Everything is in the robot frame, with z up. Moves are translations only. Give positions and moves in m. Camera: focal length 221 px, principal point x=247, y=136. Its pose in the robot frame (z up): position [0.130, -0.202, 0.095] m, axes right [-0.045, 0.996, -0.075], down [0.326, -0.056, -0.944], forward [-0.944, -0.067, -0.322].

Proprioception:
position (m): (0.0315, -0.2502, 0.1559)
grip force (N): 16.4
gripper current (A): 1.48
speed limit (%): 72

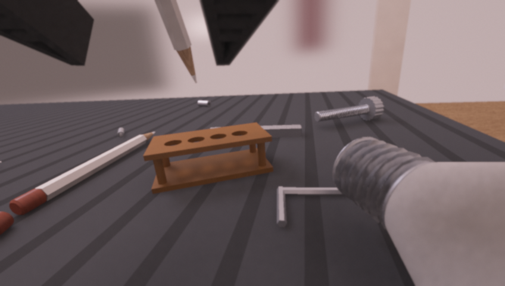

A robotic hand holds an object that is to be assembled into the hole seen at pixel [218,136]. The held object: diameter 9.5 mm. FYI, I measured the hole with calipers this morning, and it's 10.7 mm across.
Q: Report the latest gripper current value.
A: 1.48 A
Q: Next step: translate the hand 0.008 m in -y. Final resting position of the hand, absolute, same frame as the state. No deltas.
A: (0.0315, -0.2582, 0.1559)
